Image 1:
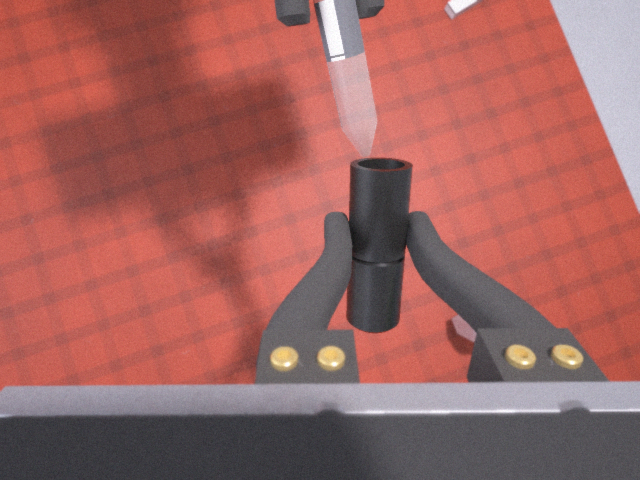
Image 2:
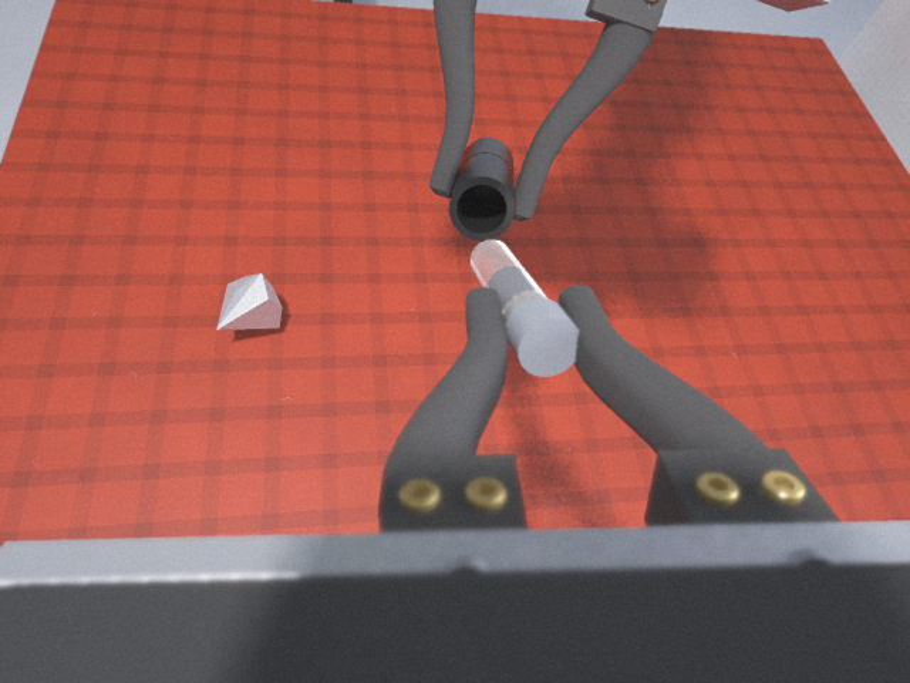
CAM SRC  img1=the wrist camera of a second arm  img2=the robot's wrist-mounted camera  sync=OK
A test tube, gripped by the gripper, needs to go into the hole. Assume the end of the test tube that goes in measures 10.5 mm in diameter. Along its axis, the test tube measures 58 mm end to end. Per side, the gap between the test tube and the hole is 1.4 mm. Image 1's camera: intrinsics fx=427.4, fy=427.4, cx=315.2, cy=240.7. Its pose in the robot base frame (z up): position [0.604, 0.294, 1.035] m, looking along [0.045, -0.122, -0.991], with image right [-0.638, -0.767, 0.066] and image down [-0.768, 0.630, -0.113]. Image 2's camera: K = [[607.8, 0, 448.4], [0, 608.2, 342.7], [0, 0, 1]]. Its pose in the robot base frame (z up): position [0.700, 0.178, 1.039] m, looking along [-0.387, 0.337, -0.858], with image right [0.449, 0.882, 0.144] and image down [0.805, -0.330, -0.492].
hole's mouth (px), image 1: [381, 163]
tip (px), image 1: [365, 155]
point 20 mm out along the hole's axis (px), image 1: [385, 88]
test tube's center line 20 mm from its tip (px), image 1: [351, 87]
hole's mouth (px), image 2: [481, 209]
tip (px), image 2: [482, 246]
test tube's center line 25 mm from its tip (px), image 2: [505, 282]
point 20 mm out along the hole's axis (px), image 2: [478, 235]
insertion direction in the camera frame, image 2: [0.09, -0.49, 0.87]
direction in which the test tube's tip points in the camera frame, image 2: [-0.18, -0.47, 0.87]
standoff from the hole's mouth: 0.5 mm
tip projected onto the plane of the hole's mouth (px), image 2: [482, 246]
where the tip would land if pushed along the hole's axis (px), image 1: [365, 156]
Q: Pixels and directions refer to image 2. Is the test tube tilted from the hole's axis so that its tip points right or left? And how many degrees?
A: left, 15 degrees
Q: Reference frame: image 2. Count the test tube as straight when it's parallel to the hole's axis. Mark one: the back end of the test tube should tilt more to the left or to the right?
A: left
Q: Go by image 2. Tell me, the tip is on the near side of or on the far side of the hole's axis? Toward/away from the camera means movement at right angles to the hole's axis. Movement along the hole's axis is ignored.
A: far side
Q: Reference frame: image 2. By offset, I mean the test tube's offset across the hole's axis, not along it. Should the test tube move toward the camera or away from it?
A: toward
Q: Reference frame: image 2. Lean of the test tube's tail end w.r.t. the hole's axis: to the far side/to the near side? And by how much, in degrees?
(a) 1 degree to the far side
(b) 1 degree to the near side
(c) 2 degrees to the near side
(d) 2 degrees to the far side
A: c
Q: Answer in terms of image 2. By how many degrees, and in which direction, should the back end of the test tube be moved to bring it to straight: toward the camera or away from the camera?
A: 2°, away from the camera
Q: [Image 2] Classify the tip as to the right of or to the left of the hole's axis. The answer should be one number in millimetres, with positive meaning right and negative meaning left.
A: +1.3
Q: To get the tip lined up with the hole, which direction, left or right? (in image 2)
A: left
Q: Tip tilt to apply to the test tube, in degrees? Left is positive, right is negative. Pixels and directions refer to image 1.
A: +13°
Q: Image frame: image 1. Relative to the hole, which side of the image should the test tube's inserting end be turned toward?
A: Left
